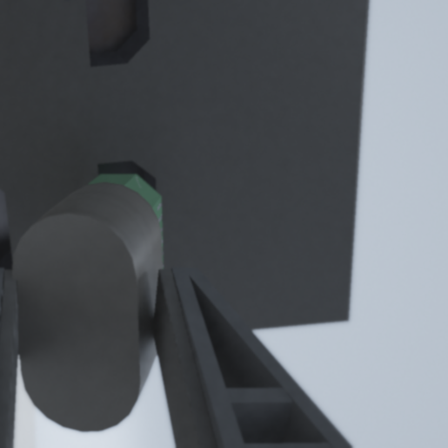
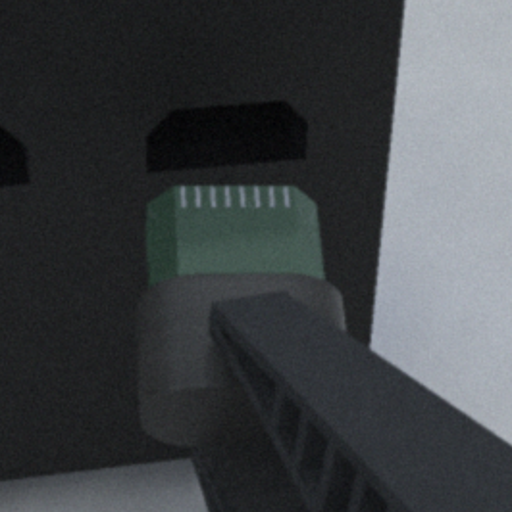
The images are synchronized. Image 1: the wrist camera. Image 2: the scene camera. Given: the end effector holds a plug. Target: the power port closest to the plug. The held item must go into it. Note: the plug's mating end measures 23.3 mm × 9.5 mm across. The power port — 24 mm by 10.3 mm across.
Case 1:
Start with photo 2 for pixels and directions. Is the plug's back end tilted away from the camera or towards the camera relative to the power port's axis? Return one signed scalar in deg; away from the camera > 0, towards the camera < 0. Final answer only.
15

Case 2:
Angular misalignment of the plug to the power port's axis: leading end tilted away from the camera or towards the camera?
towards

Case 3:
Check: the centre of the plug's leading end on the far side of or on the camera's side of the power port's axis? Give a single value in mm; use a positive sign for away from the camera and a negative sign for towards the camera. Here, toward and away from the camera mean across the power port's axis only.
0.3

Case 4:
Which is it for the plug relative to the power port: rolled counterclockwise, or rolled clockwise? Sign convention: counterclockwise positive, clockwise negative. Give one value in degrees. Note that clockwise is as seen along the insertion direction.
-1

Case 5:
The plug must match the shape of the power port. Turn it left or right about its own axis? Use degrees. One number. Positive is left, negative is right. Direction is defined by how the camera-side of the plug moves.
1

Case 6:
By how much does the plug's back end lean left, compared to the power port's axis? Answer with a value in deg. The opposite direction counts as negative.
13
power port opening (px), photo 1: (129, 223)
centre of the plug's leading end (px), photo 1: (133, 245)
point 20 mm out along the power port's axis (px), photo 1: (145, 269)
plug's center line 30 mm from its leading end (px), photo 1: (84, 314)
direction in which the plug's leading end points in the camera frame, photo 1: [0.29, -0.24, 0.93]
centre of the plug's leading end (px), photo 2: (231, 206)
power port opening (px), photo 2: (227, 136)
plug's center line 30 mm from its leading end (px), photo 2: (245, 390)
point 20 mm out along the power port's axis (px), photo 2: (256, 210)
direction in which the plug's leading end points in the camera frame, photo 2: [-0.06, -0.84, 0.54]
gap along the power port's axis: 16.4 mm
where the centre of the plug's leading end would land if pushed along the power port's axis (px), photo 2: (209, 145)
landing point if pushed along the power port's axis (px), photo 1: (121, 210)

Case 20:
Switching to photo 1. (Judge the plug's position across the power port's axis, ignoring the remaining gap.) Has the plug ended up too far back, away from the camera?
No

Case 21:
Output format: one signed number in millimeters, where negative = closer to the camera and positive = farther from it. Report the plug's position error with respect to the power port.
-3.0
